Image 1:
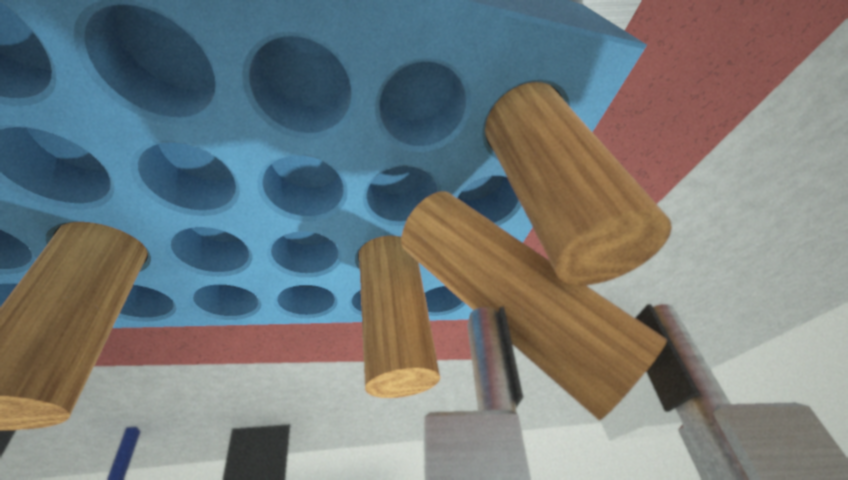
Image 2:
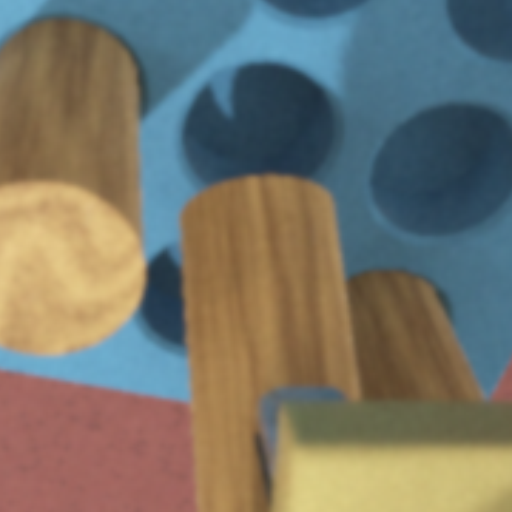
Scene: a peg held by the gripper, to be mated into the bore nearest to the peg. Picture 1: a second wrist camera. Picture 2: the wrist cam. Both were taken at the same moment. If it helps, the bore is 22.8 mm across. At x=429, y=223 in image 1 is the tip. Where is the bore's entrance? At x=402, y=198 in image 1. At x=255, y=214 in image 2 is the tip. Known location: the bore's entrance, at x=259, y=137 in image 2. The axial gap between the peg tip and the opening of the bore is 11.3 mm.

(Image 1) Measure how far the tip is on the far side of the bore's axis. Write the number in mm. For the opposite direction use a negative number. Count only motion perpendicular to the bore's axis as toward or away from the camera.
2.3
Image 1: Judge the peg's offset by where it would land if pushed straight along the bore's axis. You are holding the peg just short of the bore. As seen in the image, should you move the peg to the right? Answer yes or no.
No
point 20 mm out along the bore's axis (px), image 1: x=411, y=244
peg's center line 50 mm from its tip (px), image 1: x=576, y=337
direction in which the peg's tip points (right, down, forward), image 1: [-0.66, -0.54, 0.51]
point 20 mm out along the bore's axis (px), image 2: x=277, y=202
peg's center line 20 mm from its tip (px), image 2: x=268, y=345
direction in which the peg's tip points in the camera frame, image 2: [-0.02, -0.90, 0.43]
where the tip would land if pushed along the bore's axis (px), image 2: x=247, y=177
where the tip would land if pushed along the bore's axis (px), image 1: x=423, y=199
